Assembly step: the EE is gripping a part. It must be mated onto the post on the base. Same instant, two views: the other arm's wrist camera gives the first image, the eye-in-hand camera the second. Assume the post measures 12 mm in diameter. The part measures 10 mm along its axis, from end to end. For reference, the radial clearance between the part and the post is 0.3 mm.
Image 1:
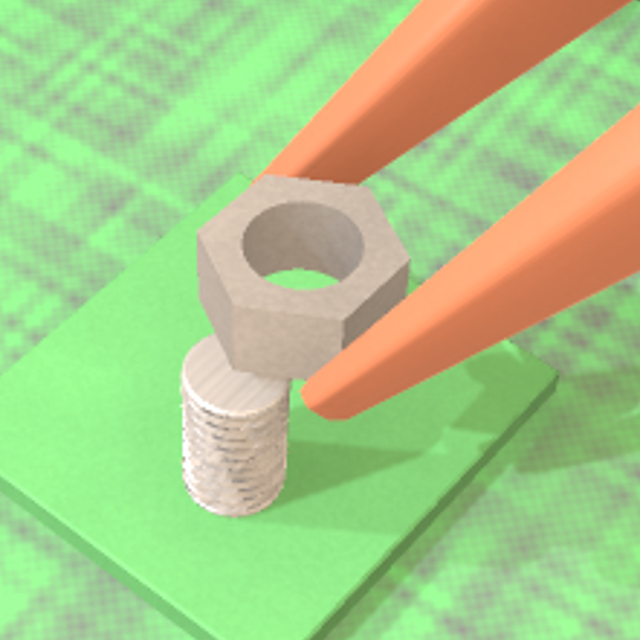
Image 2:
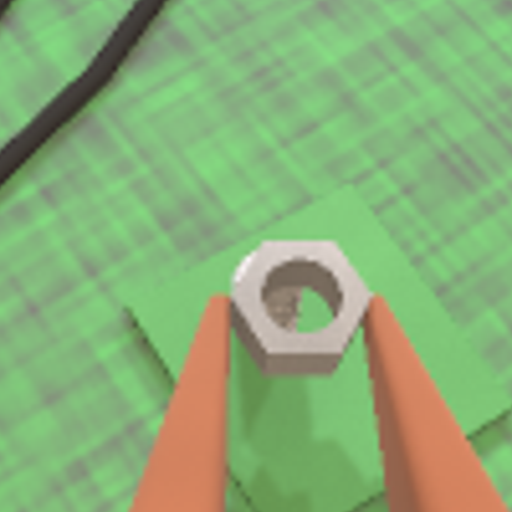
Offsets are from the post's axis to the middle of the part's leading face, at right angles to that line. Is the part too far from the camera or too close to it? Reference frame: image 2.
Too close to the camera, by 8 mm.
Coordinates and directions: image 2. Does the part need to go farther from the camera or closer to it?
Farther from the camera, by 8 mm.
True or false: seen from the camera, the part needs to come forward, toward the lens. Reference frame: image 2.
False
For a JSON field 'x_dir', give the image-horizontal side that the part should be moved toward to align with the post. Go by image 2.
left
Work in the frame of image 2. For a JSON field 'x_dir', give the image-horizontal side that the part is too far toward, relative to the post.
right
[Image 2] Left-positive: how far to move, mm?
5 mm
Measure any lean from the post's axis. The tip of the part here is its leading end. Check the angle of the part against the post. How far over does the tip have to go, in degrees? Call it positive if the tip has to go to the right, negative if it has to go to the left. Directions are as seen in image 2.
+3°
